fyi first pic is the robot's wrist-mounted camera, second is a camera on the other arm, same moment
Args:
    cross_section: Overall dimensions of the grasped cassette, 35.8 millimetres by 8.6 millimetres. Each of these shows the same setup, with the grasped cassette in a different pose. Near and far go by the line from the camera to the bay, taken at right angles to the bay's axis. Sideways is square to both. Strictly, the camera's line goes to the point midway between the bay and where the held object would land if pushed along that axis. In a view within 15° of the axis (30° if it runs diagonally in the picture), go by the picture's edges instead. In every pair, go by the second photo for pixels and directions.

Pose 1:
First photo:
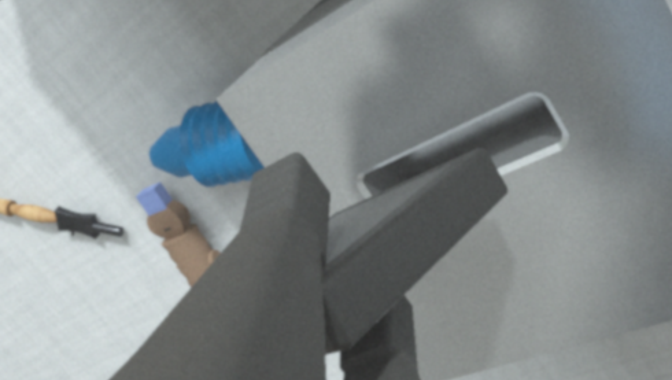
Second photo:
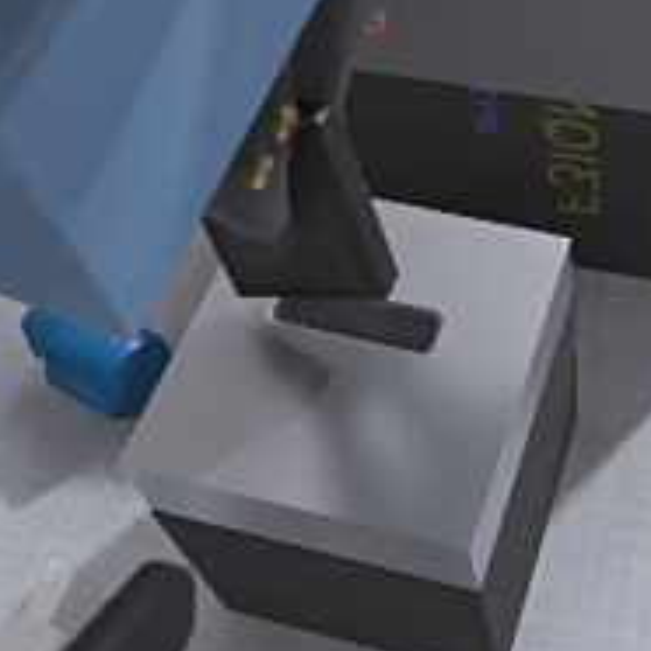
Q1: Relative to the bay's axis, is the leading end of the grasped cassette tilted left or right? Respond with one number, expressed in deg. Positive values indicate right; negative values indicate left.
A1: 4
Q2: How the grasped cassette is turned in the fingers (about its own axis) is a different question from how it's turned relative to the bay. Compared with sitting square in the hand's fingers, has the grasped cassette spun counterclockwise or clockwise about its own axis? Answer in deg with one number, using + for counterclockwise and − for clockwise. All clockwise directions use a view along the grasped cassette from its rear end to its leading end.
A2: 12
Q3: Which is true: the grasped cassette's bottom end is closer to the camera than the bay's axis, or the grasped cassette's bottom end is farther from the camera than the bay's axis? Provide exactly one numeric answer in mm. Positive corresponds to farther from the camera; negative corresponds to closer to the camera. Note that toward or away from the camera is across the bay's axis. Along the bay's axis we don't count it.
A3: 3
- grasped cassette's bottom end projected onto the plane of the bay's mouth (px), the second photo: (327, 311)

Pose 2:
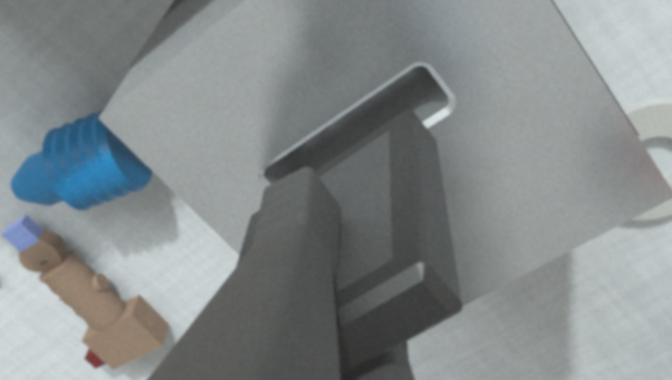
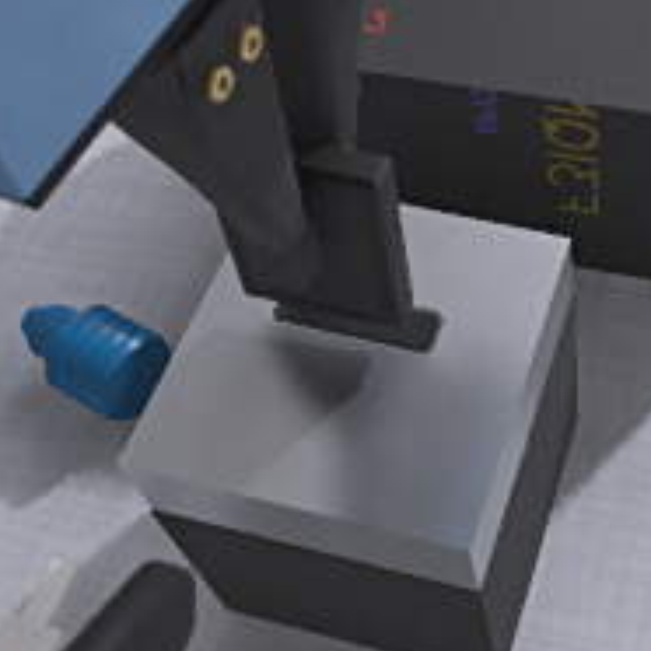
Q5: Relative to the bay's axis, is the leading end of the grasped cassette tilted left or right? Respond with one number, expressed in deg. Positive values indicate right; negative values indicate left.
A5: -3
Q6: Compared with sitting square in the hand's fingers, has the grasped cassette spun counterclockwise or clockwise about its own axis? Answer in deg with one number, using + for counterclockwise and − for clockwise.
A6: 7
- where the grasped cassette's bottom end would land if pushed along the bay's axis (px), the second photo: (336, 318)

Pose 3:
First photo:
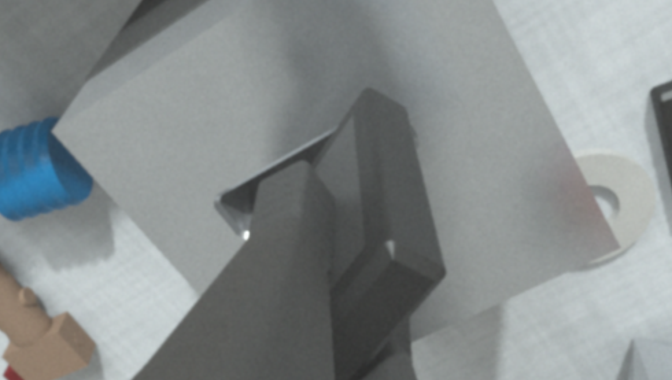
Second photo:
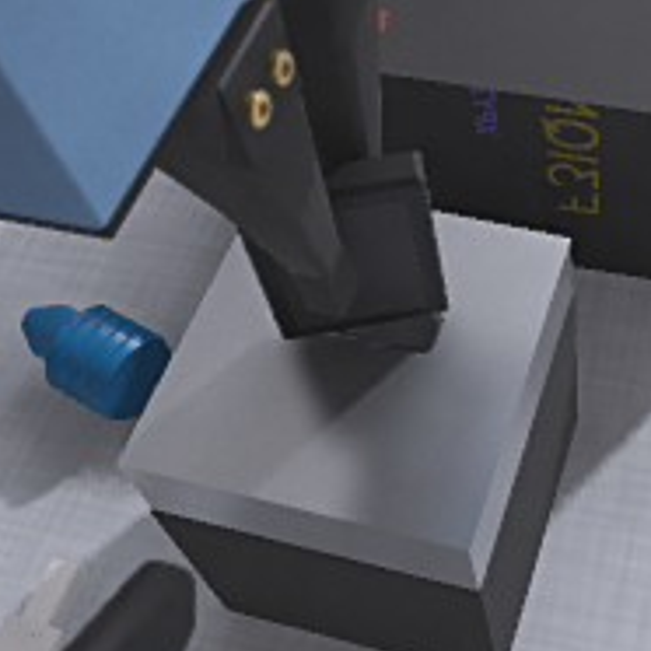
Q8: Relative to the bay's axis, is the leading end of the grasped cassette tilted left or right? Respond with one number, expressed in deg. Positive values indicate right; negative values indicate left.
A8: 0
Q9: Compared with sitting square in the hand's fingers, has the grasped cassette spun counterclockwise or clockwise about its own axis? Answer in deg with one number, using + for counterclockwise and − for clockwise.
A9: 26
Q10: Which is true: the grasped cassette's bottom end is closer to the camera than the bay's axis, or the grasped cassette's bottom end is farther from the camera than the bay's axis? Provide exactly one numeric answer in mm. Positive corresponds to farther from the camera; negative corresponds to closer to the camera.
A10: -2
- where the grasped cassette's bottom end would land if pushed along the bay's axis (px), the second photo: (368, 320)

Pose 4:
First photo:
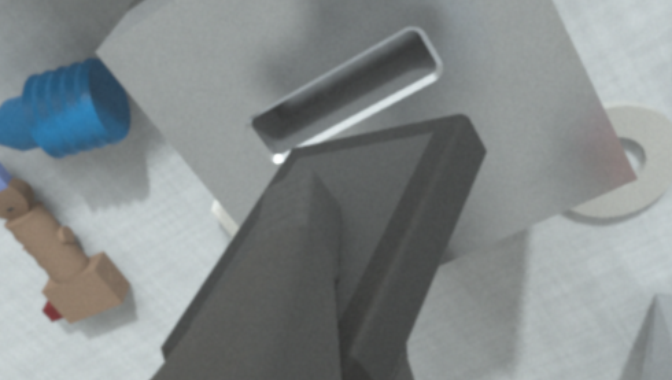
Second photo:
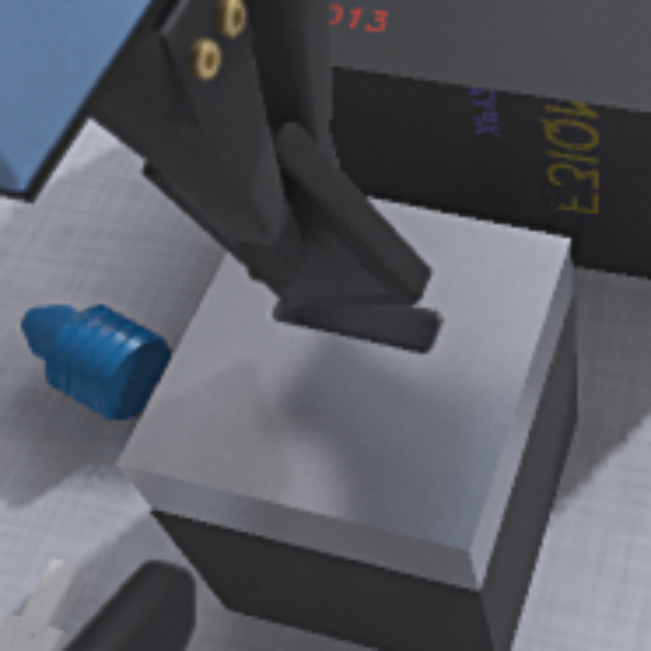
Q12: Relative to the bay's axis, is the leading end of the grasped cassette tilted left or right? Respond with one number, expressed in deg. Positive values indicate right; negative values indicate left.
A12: 22
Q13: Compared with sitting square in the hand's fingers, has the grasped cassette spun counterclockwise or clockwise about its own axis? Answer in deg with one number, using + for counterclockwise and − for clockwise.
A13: -3
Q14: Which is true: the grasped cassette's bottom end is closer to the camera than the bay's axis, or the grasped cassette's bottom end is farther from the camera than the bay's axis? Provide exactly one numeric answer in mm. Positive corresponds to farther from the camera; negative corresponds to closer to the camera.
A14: -7
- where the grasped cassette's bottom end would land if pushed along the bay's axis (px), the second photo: (375, 338)
